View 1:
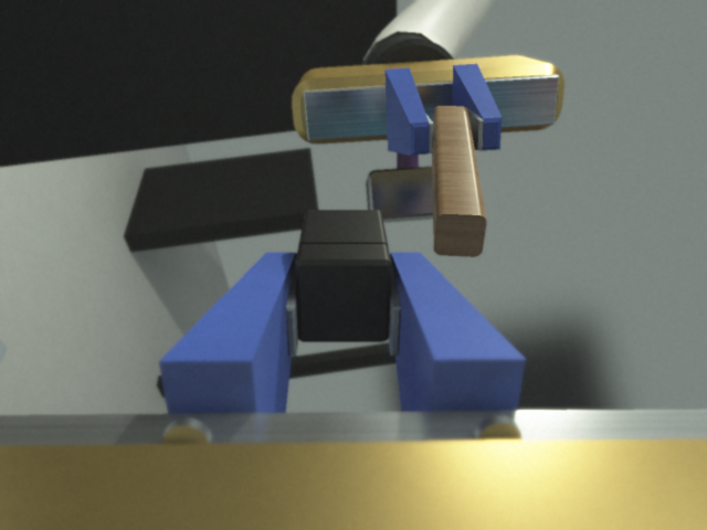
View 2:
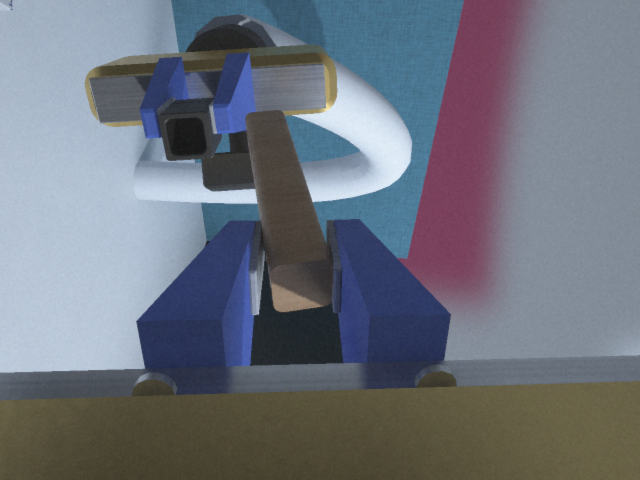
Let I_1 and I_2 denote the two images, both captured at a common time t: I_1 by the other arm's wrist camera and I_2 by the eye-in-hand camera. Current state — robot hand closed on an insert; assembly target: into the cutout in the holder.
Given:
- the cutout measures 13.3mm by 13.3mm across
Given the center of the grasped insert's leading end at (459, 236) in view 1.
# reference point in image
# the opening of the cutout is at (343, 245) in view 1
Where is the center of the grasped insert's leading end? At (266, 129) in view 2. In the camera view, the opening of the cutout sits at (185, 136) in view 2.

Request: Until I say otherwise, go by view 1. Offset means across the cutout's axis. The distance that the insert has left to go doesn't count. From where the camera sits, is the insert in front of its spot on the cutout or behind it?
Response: behind
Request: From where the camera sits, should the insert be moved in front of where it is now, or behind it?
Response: in front
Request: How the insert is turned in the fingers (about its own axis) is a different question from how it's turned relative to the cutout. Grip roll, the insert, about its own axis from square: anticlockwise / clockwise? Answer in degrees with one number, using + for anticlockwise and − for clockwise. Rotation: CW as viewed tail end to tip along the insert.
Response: 2
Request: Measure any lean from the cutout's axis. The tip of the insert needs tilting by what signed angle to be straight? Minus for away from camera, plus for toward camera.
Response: +9°
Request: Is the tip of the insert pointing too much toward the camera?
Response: No
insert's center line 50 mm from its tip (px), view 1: (452, 155)
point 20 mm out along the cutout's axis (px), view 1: (343, 216)
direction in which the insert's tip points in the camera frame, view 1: [-0.10, 0.59, -0.80]
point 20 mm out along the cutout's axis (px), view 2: (174, 152)
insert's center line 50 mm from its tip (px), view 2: (285, 211)
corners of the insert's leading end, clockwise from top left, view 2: (244, 112), (284, 109), (286, 145), (248, 149)
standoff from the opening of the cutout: 17.2 mm
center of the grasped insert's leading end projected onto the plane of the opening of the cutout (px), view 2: (268, 118)
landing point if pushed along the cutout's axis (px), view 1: (473, 263)
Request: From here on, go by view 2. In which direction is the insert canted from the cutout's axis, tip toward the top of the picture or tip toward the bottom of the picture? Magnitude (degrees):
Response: up, 11 degrees
